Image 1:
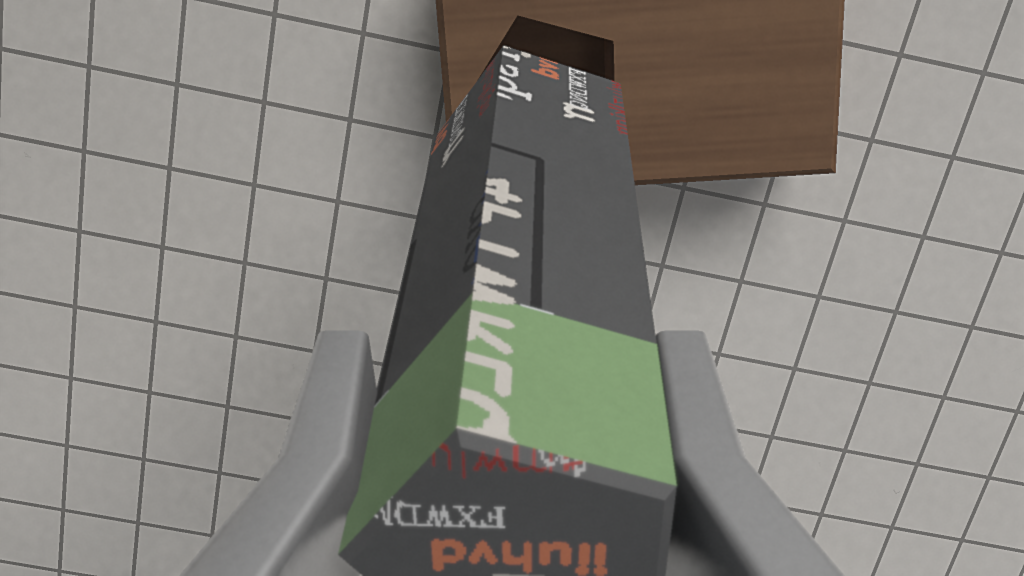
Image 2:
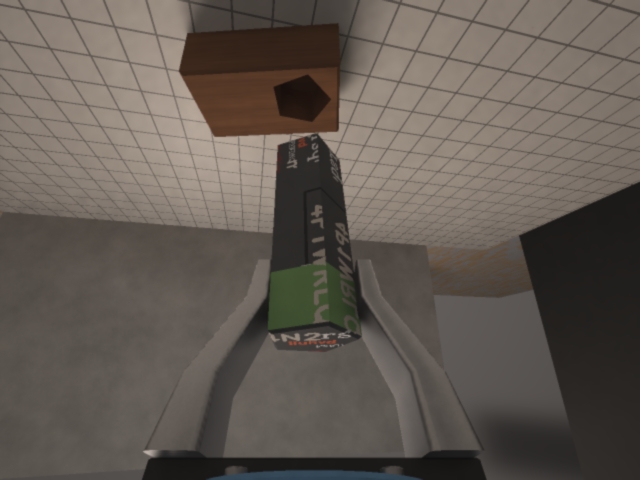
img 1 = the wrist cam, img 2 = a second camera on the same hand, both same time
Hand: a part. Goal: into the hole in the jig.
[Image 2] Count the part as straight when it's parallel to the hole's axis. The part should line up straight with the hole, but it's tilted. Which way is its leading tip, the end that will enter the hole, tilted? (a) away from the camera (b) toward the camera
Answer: a
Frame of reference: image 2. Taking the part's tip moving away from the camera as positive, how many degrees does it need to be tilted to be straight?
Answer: -13°
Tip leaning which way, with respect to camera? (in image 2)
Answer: Away from the camera.
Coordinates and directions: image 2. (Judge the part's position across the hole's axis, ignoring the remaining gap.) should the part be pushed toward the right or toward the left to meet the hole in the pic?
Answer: toward the left
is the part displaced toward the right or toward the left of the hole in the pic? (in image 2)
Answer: toward the right
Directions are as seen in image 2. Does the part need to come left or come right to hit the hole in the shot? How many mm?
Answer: Left, 3.9 mm
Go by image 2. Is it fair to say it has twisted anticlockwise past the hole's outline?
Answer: No
